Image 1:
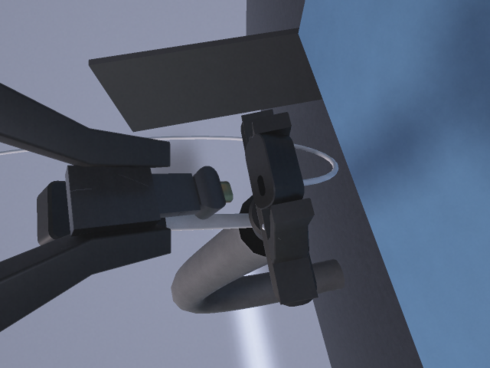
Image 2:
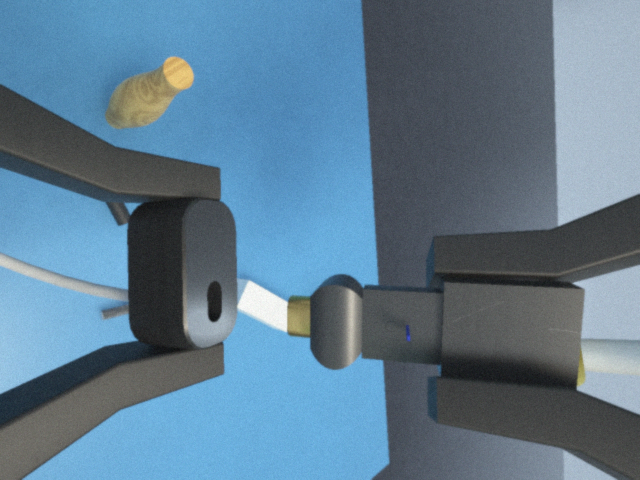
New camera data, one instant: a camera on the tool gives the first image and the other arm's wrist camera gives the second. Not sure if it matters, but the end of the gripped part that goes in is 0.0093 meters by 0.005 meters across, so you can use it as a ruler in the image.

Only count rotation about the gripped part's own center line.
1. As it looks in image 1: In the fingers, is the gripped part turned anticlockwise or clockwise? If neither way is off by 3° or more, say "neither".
anticlockwise
